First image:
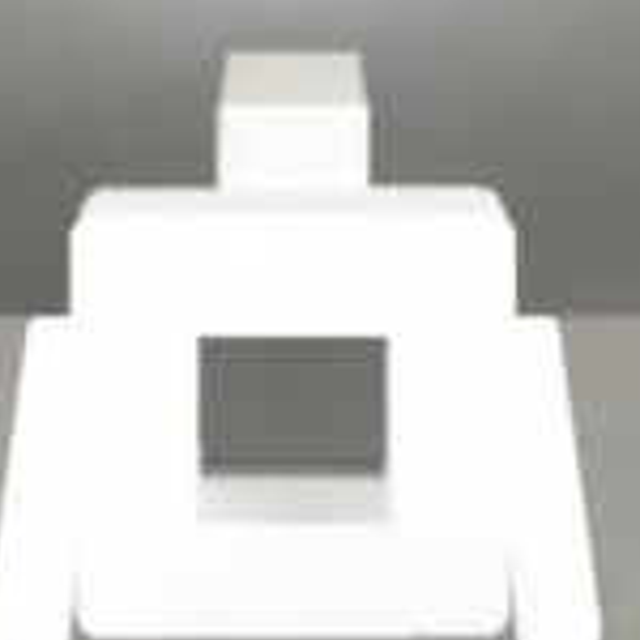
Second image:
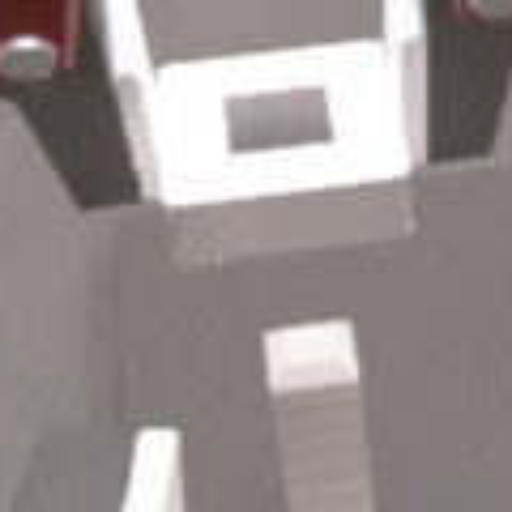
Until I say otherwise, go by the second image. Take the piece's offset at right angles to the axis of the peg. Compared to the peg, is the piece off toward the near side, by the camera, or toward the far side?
Toward the near side, 5.2 mm.
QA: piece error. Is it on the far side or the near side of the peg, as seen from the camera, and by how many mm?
Near side, 5.2 mm
